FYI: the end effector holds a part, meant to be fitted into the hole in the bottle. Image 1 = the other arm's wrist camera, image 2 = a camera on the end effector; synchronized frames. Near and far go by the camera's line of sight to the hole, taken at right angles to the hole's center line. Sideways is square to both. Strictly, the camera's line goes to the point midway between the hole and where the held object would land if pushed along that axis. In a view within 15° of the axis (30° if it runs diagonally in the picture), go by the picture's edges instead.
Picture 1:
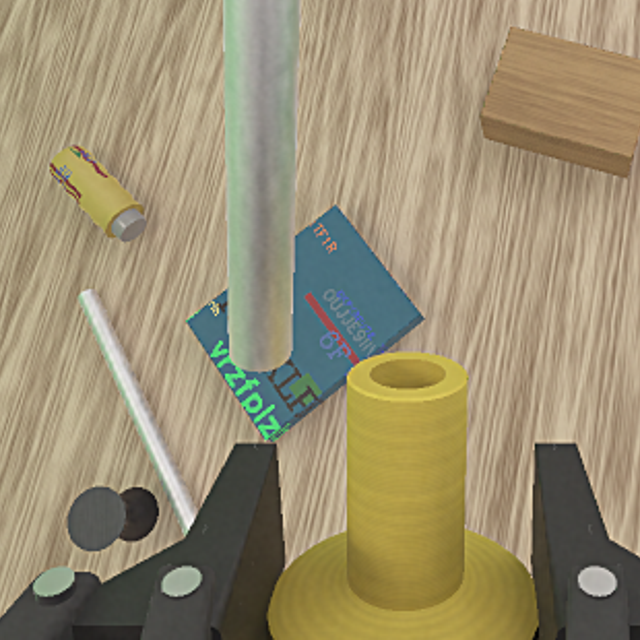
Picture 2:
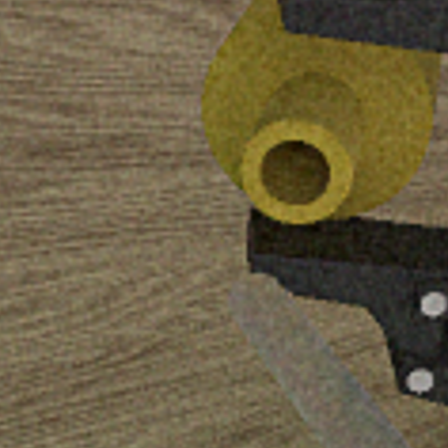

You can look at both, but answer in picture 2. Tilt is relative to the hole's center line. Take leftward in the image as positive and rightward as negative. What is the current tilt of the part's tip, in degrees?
18.6°
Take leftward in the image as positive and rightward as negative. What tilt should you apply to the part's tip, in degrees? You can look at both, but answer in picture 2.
-18.6°
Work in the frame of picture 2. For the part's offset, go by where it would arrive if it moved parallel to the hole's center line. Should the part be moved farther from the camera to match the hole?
No
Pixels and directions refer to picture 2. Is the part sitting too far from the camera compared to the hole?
Yes
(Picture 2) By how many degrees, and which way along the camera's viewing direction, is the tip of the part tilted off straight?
9.7° away from the camera
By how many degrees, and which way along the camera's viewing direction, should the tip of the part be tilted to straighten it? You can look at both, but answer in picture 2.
9.7° toward the camera
